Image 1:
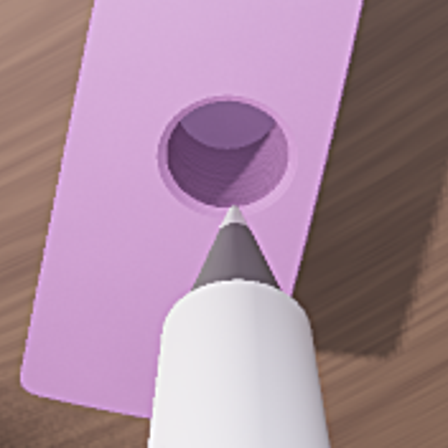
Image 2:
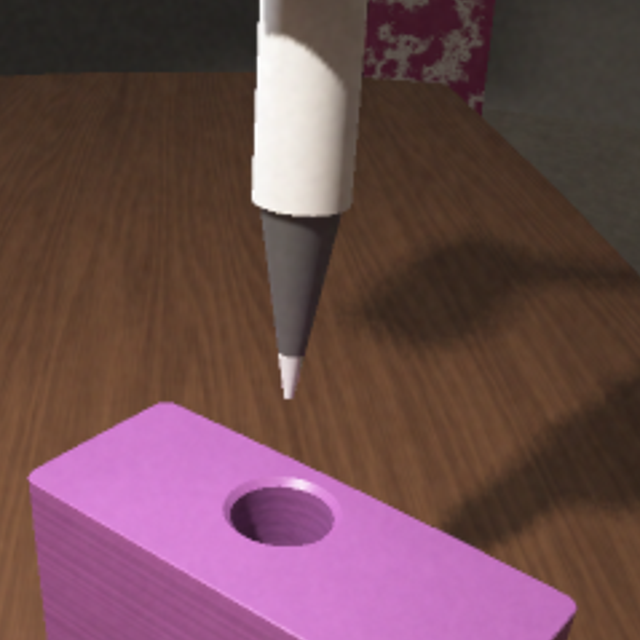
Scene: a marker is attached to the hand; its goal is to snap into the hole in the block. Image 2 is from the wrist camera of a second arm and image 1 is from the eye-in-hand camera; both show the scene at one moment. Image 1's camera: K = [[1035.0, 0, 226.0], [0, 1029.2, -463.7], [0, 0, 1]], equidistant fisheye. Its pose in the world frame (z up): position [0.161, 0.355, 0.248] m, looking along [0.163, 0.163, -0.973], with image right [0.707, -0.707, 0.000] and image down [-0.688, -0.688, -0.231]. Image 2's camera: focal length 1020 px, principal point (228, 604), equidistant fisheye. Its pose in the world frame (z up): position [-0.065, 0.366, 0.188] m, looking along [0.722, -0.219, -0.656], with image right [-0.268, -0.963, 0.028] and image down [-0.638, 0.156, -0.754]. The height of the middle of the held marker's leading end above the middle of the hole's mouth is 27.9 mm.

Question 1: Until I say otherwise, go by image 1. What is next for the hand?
It's lined up and straight, so slide it straight in.
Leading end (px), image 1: (234, 211)
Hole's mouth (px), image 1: (227, 158)
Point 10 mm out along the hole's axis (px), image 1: (227, 177)
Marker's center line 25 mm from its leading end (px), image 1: (235, 277)
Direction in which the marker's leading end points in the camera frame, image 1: [0.00, 0.23, 0.97]
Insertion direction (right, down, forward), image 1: [0.00, 0.23, 0.97]
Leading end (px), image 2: (288, 397)
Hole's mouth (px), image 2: (282, 510)
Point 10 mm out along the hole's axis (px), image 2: (285, 472)
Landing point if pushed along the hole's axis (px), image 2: (281, 506)
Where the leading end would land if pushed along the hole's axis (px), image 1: (233, 153)
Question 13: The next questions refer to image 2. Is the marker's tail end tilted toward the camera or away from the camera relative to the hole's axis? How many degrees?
0 degrees
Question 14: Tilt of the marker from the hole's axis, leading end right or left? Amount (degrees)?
0 degrees
